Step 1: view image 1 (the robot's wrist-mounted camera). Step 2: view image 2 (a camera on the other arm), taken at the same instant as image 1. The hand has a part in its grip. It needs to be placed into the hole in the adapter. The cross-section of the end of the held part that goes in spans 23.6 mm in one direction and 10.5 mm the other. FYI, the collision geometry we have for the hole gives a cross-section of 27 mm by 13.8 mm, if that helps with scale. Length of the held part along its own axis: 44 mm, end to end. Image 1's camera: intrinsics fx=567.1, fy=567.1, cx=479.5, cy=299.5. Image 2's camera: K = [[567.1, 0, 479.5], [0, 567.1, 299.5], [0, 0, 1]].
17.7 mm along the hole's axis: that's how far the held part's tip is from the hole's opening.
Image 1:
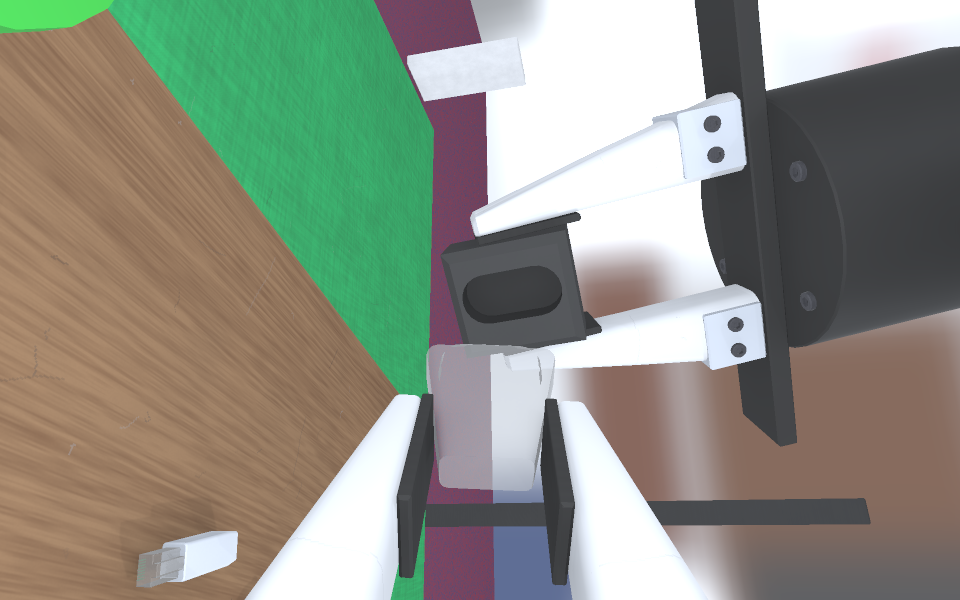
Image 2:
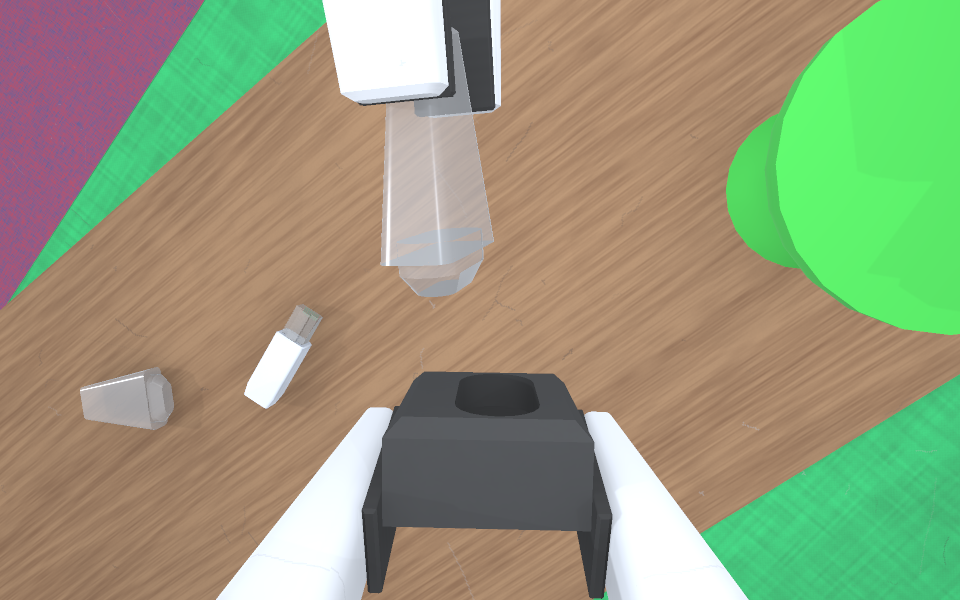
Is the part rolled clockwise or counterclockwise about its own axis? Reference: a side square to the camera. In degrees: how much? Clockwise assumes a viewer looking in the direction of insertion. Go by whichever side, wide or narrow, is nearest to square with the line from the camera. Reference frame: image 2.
Clockwise, 20°

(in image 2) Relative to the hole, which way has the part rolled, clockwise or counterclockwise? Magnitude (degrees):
Clockwise, 15°

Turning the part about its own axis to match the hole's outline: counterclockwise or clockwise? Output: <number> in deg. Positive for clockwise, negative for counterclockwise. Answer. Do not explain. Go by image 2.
-15

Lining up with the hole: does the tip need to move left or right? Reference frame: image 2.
Right

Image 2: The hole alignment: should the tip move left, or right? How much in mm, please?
Right, 9.3 mm

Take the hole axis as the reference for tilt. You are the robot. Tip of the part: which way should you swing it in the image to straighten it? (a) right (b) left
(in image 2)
b

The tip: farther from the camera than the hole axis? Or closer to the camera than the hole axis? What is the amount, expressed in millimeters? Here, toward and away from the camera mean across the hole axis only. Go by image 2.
Farther, 5.6 mm

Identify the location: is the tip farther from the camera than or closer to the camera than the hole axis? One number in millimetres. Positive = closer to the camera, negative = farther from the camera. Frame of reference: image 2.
-5.6

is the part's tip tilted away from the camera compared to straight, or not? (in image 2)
yes

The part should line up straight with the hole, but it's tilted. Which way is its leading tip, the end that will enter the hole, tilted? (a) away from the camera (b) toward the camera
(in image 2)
a
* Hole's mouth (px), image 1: [511, 295]
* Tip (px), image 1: [490, 357]
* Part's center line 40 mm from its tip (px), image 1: [487, 459]
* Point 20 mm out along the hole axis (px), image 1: [502, 321]
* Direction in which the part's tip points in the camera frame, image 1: [0.03, -0.36, 0.93]
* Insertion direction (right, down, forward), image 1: [0.16, -0.31, 0.94]
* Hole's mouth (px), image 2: [496, 392]
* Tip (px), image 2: [445, 287]
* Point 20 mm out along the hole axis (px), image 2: [498, 277]
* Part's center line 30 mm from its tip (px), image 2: [432, 113]
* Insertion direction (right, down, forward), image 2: [-0.01, 0.99, 0.11]
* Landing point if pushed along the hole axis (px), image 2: [445, 383]
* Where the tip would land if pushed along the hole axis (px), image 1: [500, 331]

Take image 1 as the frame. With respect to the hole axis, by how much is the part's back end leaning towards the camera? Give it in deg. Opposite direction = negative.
0

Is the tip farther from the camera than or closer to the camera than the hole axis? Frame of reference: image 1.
Farther
